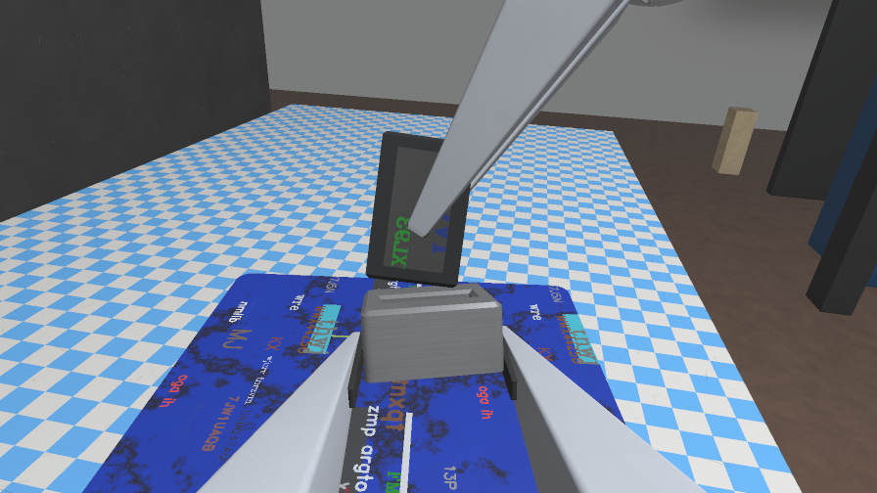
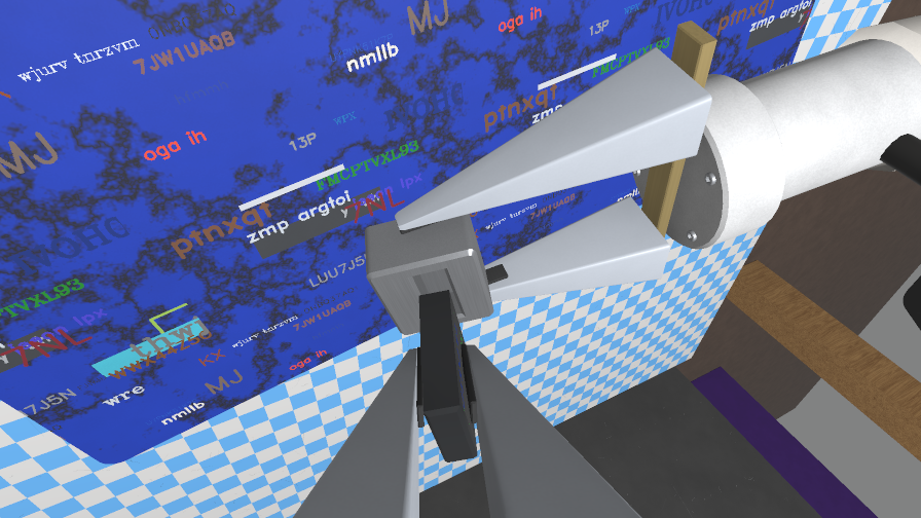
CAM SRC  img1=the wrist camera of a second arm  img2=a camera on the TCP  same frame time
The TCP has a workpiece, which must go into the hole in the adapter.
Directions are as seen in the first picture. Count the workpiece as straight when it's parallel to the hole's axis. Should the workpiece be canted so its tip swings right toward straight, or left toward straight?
Right
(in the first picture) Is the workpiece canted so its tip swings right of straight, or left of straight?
Left
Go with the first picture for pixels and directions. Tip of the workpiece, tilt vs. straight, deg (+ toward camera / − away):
2°
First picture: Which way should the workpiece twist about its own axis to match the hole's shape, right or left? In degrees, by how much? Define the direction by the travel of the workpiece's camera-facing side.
2° right
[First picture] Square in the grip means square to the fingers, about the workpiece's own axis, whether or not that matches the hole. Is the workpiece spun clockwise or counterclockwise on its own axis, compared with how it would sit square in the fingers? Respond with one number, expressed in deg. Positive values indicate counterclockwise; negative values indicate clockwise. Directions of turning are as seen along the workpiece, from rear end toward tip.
10
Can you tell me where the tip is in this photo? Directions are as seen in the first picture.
(410, 281)
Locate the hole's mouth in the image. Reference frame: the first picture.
(426, 296)
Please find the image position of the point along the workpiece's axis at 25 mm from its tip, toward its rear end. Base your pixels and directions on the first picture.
(419, 212)
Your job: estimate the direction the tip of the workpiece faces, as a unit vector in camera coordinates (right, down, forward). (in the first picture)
[-0.13, 0.99, 0.06]
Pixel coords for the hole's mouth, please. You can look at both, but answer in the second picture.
(438, 298)
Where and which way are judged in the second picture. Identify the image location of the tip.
(442, 318)
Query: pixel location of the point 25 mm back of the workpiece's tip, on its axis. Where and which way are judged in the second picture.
(447, 370)
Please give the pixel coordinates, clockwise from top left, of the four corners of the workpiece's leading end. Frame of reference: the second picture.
(423, 294), (446, 290), (461, 339), (440, 343)
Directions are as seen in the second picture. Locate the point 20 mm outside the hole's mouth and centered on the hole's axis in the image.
(444, 343)
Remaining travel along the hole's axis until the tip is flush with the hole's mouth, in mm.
5.8 mm
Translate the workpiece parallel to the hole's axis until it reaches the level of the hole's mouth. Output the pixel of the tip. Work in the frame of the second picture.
(441, 305)
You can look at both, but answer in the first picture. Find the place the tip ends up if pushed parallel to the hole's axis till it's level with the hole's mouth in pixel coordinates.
(411, 296)
